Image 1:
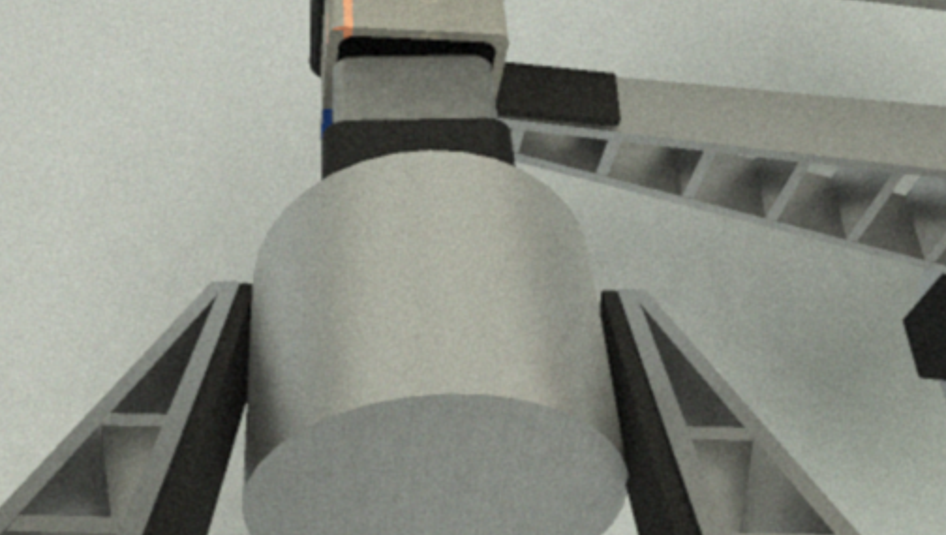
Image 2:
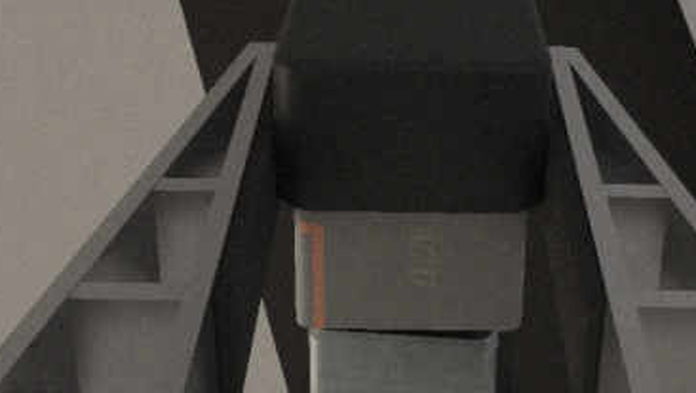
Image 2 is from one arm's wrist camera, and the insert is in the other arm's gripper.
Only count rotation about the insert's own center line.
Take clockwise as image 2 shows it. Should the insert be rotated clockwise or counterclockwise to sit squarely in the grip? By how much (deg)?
Clockwise, 2 degrees

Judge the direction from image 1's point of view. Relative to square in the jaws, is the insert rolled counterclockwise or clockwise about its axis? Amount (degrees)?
Clockwise, 2 degrees

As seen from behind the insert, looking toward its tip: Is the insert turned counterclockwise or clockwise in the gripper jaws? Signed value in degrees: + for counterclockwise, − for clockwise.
-2
